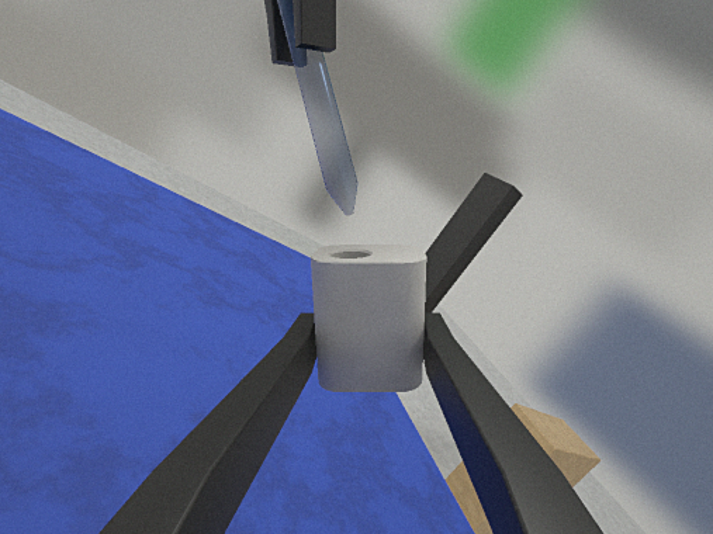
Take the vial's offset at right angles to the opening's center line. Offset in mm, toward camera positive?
-21.4 mm
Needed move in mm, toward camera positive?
21.4 mm
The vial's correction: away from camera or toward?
Toward the camera.
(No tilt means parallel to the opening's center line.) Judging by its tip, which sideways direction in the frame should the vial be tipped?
Left
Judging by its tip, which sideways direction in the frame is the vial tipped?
Right
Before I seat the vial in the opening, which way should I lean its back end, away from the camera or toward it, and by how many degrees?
Toward the camera, by 26 degrees.
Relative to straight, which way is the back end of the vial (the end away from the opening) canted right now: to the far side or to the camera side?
Far side
